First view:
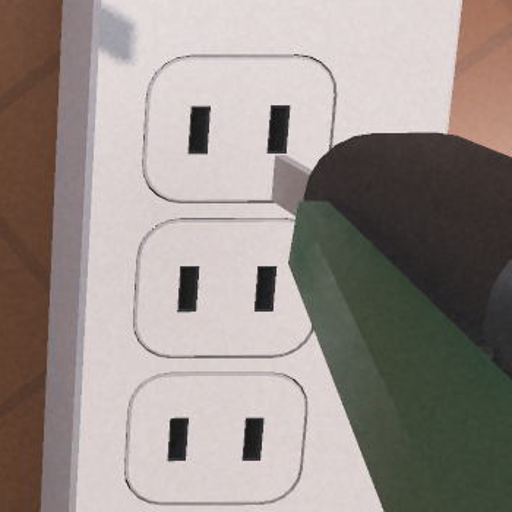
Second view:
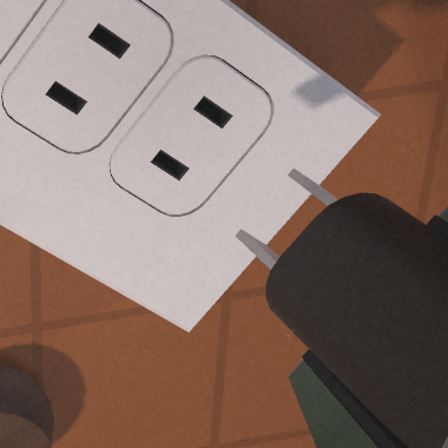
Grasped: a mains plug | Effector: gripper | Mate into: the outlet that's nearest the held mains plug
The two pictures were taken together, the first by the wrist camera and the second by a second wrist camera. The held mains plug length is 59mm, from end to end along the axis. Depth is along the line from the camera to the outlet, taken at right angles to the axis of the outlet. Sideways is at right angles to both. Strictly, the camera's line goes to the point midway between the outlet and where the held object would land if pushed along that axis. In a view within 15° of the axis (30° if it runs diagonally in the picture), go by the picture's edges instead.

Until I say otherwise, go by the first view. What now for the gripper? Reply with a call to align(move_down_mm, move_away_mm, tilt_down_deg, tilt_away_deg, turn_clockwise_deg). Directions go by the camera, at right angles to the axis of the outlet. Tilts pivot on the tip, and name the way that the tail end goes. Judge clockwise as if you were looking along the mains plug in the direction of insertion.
align(0.3, 0.2, 0, 0, 0)
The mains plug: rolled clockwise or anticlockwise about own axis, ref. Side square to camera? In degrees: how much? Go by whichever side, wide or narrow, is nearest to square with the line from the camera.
30° anticlockwise
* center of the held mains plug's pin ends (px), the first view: [324, 176]
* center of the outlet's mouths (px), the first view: [238, 130]
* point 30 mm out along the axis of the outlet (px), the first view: [321, 178]
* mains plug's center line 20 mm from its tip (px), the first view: [399, 219]
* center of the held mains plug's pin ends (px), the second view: [275, 209]
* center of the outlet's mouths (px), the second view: [191, 139]
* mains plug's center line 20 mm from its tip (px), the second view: [347, 269]
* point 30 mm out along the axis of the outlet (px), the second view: [272, 206]
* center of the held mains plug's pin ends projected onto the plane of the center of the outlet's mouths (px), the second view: [192, 140]
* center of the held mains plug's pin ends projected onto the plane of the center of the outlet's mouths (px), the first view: [239, 127]
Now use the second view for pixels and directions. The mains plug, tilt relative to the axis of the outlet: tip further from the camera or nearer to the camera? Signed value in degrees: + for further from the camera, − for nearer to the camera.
0
